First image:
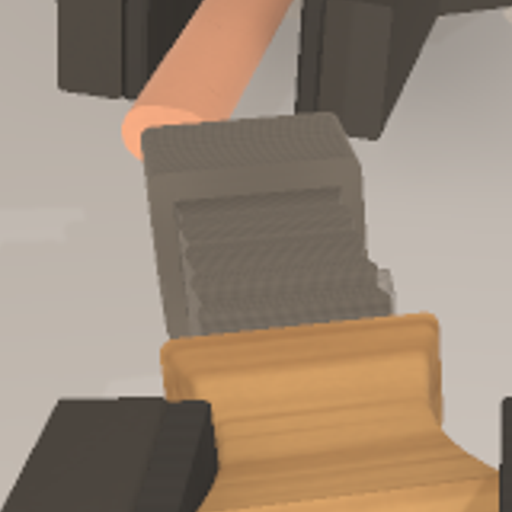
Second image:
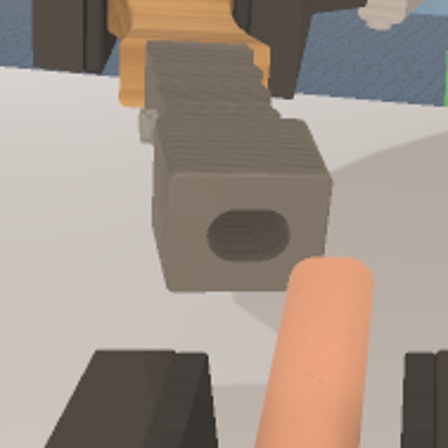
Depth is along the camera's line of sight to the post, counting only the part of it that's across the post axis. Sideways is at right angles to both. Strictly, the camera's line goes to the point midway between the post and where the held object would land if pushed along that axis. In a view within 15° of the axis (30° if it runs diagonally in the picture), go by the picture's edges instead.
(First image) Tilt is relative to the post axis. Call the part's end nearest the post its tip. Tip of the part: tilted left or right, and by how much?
Left by 12°

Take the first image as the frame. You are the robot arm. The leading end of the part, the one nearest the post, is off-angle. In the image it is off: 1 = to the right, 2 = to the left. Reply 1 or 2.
2

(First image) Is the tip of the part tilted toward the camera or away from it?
away

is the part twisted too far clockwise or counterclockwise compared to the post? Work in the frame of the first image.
counterclockwise

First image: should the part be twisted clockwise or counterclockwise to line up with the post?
clockwise

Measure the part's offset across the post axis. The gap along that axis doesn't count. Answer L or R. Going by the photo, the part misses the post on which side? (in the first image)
R

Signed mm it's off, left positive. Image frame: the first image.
-8.4 mm

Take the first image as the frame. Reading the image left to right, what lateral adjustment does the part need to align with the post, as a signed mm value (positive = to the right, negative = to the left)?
-8.4 mm
